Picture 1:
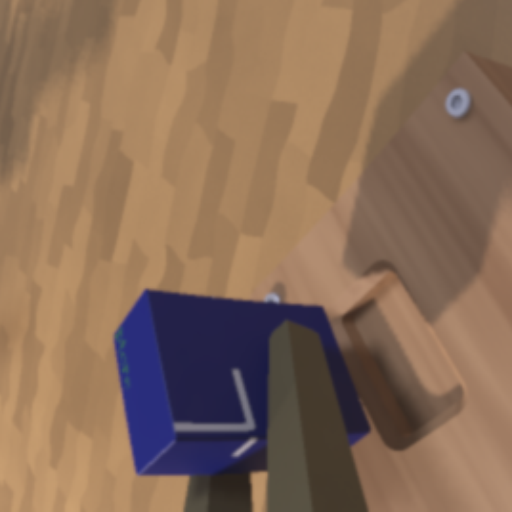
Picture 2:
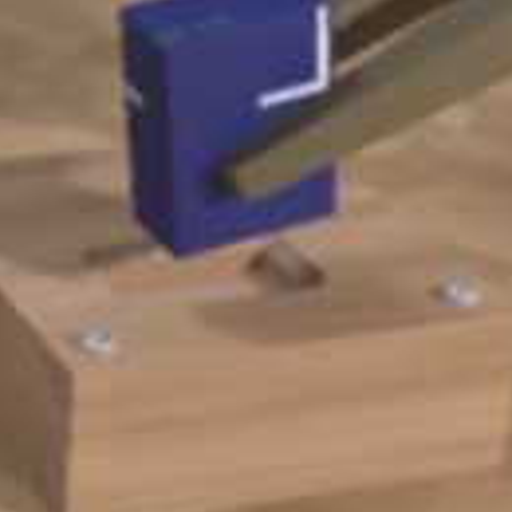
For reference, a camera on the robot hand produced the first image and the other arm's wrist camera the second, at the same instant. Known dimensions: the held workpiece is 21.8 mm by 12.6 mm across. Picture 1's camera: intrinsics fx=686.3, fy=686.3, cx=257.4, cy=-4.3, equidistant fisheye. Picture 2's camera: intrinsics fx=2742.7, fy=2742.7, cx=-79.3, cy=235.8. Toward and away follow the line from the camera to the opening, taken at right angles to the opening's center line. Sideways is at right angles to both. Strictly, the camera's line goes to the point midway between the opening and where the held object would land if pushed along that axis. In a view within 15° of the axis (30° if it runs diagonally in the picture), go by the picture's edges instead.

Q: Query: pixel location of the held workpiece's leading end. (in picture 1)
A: x=322, y=386
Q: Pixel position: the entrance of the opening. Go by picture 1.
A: x=389, y=356
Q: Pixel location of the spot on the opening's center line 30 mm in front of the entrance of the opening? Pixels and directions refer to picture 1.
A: x=227, y=379
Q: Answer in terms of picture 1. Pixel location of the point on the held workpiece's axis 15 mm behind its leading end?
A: x=232, y=386
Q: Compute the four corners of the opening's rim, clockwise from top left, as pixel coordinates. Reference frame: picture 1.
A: x=330, y=319, x=384, y=268, x=459, y=397, x=394, y=442
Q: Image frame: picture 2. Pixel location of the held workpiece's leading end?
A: x=233, y=215
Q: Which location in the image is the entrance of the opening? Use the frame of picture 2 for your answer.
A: x=203, y=266
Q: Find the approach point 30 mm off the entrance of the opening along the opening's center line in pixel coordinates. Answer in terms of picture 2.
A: x=222, y=40
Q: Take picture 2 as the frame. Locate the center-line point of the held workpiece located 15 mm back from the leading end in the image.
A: x=229, y=106
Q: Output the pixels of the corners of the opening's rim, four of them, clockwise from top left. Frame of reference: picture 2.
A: x=94, y=254, x=263, y=233, x=314, y=279, x=140, y=302
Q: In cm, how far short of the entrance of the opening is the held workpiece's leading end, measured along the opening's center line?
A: 0.95 cm
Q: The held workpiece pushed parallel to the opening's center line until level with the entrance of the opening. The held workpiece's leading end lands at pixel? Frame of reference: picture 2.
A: x=227, y=286
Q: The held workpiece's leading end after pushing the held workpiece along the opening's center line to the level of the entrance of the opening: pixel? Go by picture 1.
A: x=367, y=378
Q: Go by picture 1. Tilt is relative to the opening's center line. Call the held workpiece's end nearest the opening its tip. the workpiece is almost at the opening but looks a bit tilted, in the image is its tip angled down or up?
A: its tip is angled down.
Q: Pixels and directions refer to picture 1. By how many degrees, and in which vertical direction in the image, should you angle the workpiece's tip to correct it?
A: 7° up
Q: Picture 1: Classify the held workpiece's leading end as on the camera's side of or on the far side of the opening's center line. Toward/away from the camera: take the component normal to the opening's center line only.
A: Far side
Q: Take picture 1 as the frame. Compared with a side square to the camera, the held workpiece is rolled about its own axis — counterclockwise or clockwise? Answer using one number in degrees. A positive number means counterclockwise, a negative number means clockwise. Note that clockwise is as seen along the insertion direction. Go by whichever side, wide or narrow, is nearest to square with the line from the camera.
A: +29
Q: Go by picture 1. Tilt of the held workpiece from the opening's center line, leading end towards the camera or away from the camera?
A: Towards
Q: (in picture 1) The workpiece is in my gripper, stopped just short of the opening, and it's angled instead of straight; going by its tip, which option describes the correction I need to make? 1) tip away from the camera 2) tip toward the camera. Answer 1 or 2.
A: 1
